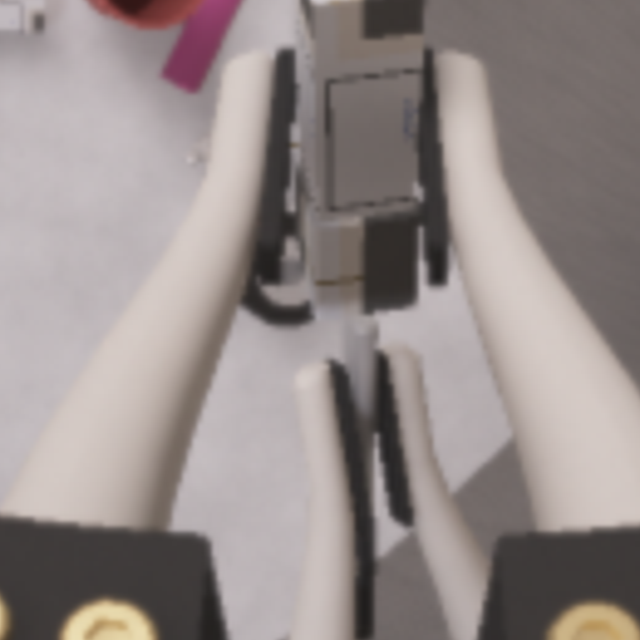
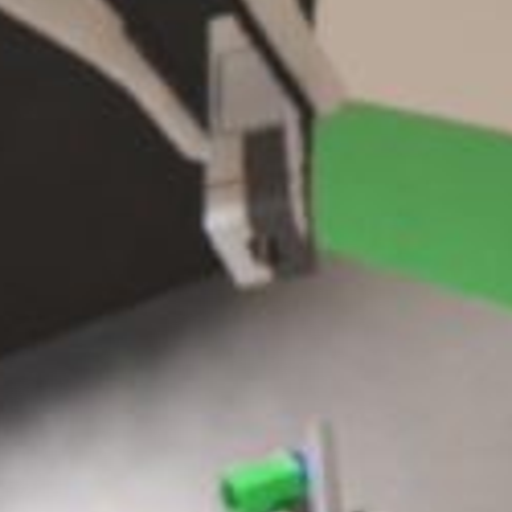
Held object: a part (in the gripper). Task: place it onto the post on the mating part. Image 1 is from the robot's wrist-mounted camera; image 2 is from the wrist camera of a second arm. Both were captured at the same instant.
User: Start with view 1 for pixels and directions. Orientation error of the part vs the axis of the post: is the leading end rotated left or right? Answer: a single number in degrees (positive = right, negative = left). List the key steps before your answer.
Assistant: Leading end at [354, 269]
30 mm back along its center line: [355, 58]
If it were straight, that would be at [355, 58]
The difference has a component of 0.0 px right
At about 10.37 px/mm, that's 0.0 / 10.37 = 0.0 mm
Its back end leans asin(0.0 / 30) = 0° that way
Answer: 0
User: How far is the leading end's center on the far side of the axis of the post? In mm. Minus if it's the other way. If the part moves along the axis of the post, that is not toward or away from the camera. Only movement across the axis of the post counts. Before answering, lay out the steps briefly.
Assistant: View 1: leading end at [354, 269], post at [359, 313]
View 2: leading end at [264, 251], post at [318, 426]
Let g be the gap along the axis, d the offset away from view 1's camera, and s the offset to the right in view 1
s ≈ -0.6 mm
In view 1 it looks 5.1 mm out along the axis: 0.66 g + 0.76 d = 5.1
In view 2 it looks 22.8 mm out along the axis: 0.9 g - 0.4 d + 0.16 s = 22.8
Solving: g = 20.5 mm, d = -11.1 mm
Answer: -11.1
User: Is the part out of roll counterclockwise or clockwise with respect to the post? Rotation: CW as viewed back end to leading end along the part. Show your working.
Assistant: Across its leading end, its midline runs from [304, 276] to [403, 262]
Matched to the post, that would run from [308, 285] to [398, 253]
So it's rolled about 15° clockwise
Answer: Clockwise
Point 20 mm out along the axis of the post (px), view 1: [360, 206]
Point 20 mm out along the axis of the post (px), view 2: [305, 294]
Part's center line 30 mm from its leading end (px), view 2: [255, 89]
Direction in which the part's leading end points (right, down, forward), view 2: [0.09, 0.82, -0.56]
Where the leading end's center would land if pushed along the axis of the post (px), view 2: [274, 392]
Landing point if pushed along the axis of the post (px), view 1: [353, 378]
